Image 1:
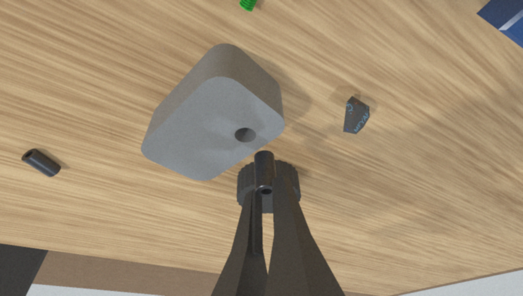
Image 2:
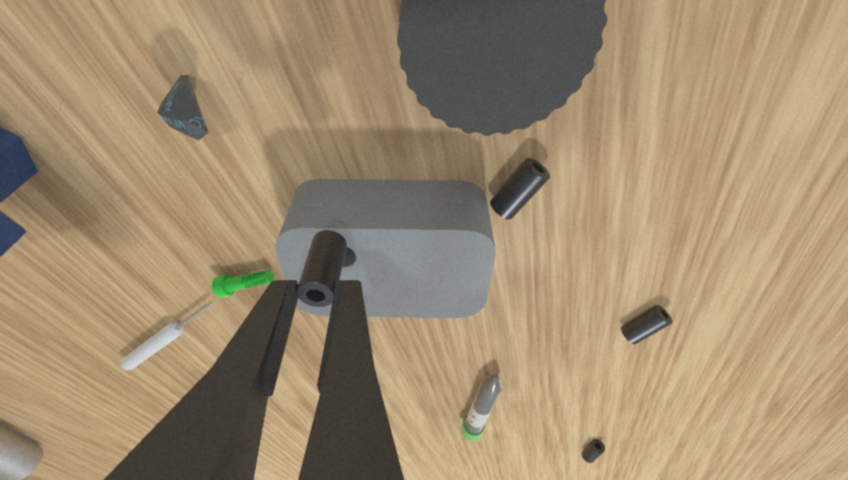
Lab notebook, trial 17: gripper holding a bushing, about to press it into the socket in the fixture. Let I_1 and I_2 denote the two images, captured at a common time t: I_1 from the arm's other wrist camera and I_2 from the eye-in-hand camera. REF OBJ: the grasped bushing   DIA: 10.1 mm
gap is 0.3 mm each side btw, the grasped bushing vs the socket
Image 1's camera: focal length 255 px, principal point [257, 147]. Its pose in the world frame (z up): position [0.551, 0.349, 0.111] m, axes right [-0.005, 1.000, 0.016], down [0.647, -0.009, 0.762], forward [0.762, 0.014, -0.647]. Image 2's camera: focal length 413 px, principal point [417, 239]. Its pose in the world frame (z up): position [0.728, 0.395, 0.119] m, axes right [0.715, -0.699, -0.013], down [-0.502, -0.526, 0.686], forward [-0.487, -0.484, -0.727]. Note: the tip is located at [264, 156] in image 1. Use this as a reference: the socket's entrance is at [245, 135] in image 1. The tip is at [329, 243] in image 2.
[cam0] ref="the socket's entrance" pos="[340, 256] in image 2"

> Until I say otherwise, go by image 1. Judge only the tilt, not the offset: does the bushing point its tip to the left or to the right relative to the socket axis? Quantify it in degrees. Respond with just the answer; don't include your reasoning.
Left, 1°
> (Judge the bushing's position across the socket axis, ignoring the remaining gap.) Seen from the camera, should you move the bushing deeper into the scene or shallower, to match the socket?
Shallower
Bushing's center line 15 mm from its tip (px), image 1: [265, 182]
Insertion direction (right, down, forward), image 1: [-0.02, -0.76, 0.65]
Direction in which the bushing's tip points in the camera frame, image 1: [-0.04, -0.76, 0.65]
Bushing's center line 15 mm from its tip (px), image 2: [319, 281]
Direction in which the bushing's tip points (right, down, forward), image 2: [0.03, -0.68, 0.74]
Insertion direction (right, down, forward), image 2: [0.01, -0.69, 0.73]
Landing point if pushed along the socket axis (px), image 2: [333, 227]
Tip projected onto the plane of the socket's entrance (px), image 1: [263, 146]
